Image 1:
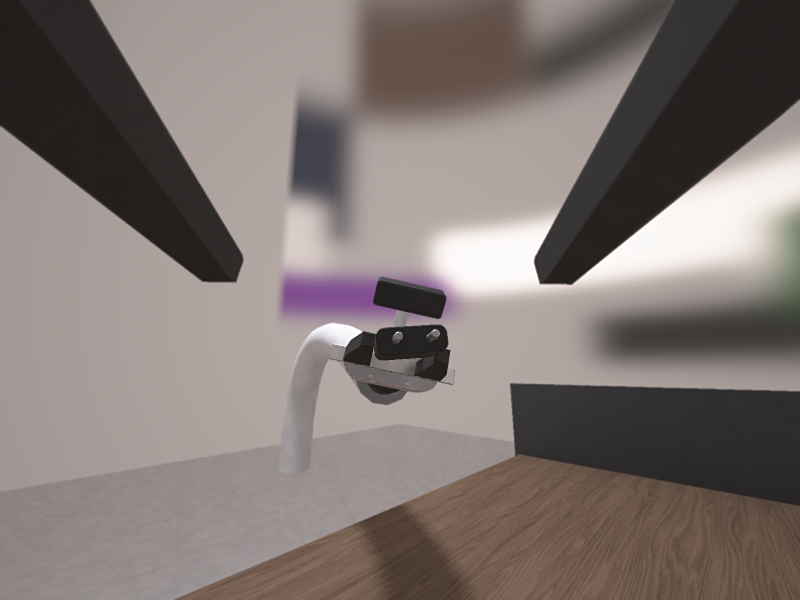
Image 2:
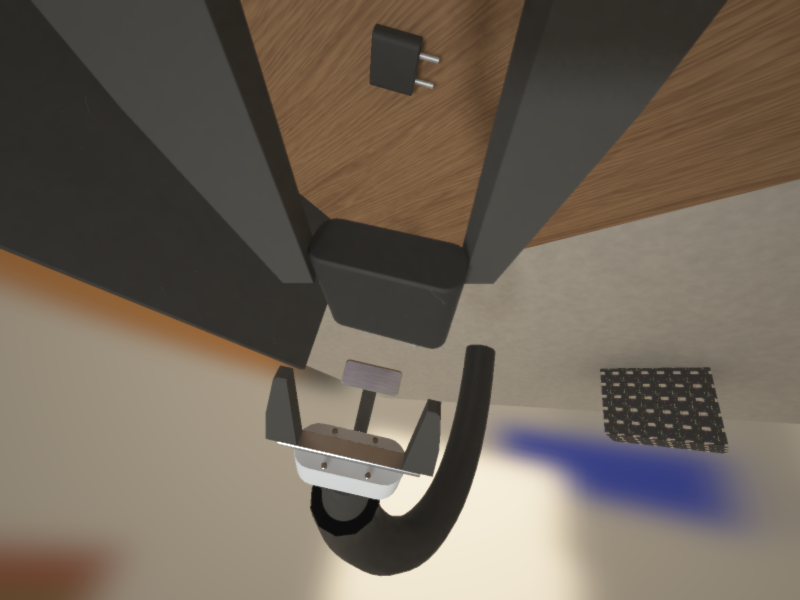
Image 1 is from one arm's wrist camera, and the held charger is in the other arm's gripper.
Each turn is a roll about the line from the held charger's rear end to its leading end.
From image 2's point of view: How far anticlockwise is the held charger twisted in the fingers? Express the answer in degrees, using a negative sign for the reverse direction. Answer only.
-16
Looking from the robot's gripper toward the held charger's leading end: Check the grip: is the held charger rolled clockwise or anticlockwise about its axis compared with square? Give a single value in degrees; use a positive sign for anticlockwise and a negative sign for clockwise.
-16
